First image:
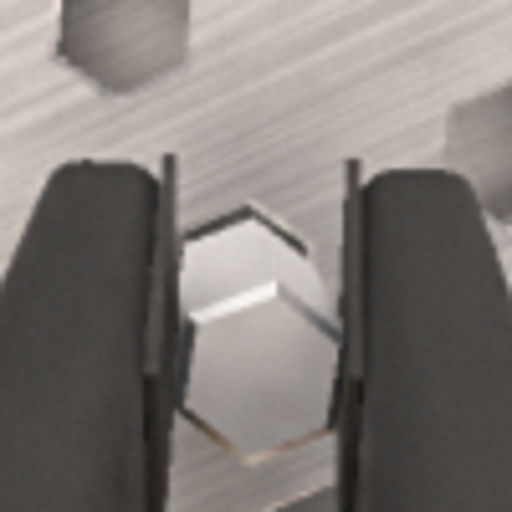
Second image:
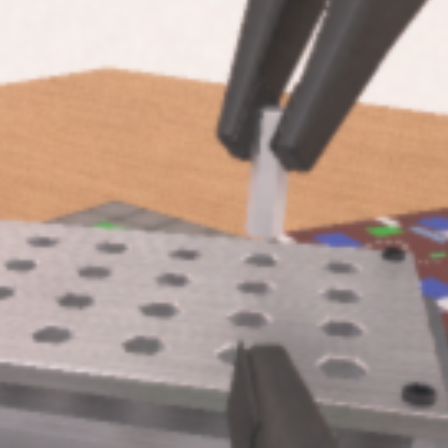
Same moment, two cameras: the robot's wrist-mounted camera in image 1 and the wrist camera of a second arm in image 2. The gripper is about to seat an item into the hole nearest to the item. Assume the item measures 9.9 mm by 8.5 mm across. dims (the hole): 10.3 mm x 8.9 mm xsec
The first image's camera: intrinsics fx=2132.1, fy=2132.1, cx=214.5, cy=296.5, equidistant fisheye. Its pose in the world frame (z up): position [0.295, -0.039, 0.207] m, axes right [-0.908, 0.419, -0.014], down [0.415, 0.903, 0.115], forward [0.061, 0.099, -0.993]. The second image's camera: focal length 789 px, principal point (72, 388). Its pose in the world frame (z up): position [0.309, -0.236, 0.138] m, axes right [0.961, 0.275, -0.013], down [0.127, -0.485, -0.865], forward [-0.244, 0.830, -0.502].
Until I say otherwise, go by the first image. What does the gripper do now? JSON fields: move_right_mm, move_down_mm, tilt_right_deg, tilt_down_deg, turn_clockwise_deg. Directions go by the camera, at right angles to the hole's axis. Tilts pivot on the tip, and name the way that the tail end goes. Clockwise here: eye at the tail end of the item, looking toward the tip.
{"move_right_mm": -0.1, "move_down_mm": -0.1, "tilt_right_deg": -2, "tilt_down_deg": -1, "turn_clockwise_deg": -4}
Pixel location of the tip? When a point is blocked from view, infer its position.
(242, 290)
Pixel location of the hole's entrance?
(240, 278)
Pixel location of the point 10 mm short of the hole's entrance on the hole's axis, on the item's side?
(240, 294)
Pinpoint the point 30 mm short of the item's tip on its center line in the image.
(259, 367)
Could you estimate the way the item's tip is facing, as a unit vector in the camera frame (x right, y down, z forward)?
[-0.02, -0.14, 0.99]
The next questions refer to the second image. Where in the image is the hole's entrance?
(261, 259)
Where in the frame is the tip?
(263, 235)
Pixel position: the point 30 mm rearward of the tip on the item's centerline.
(274, 120)
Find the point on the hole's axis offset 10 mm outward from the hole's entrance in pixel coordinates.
(265, 224)
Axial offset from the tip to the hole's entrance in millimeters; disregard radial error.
7 mm
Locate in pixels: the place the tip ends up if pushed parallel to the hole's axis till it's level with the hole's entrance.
(260, 259)
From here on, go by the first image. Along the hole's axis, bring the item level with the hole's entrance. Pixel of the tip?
(242, 279)
